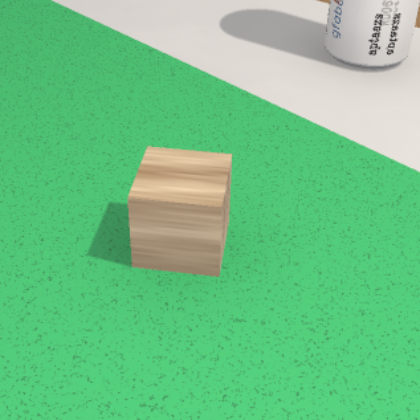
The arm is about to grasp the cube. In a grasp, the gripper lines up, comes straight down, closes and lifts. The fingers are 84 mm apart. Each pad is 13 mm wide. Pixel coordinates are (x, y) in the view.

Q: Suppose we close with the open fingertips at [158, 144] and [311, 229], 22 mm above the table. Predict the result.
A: It slips out as the fingers close.
